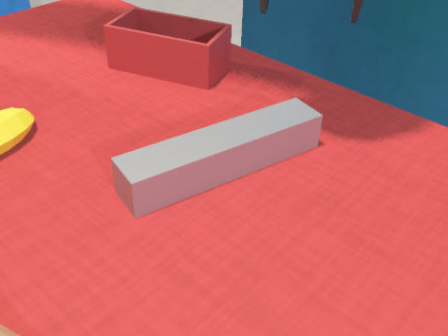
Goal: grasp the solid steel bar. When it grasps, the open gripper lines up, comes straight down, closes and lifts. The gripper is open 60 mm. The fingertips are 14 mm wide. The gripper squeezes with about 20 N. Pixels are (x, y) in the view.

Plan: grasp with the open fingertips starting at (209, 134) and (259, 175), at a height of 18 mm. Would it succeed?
Yes.
